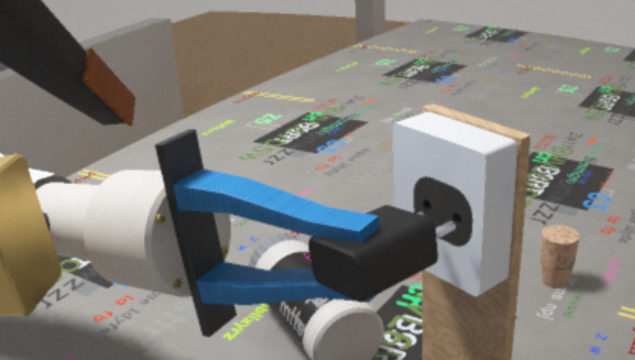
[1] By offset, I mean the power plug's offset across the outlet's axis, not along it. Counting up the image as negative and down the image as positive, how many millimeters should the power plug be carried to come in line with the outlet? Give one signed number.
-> -2.9 mm
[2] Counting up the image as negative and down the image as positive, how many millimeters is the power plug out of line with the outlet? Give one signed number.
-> +2.9 mm
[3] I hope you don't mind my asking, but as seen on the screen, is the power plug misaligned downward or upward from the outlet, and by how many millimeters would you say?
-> Downward, 2.9 mm
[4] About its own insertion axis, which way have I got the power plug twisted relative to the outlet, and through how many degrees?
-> Counterclockwise, through 7 degrees.
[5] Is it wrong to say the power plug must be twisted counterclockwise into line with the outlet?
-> Yes
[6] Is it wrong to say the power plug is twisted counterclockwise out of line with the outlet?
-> No
